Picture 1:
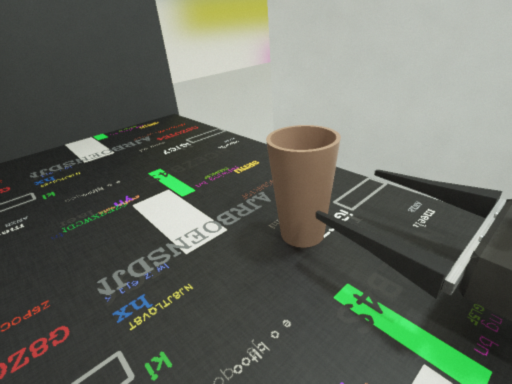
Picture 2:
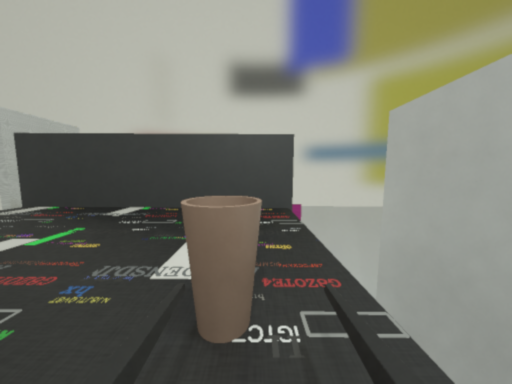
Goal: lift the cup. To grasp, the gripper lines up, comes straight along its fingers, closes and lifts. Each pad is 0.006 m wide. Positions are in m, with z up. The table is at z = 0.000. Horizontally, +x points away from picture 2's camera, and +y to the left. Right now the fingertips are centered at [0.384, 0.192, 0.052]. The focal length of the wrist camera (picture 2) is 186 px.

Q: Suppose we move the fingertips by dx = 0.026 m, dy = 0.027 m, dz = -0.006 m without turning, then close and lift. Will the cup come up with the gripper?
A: Yes.

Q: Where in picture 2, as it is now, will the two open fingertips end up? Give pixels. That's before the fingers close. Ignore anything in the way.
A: [163, 274] and [278, 275]

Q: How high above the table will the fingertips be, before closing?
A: 0.046 m
